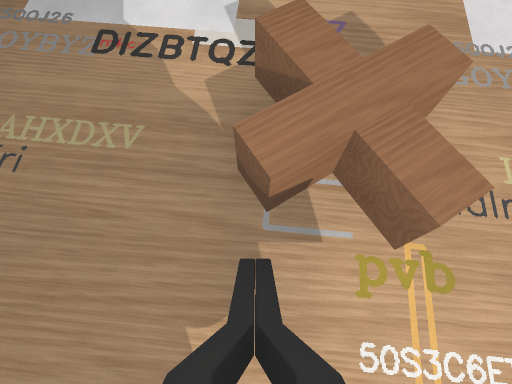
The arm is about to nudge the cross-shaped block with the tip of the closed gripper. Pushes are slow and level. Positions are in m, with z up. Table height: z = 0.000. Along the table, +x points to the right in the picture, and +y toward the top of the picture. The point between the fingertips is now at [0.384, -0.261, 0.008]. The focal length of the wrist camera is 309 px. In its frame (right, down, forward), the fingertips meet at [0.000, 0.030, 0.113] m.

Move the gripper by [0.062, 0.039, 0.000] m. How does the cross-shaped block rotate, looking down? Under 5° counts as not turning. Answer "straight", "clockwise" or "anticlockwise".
anticlockwise

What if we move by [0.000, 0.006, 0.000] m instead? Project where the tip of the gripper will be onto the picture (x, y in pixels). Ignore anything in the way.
[255, 256]

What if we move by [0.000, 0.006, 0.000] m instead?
[255, 256]
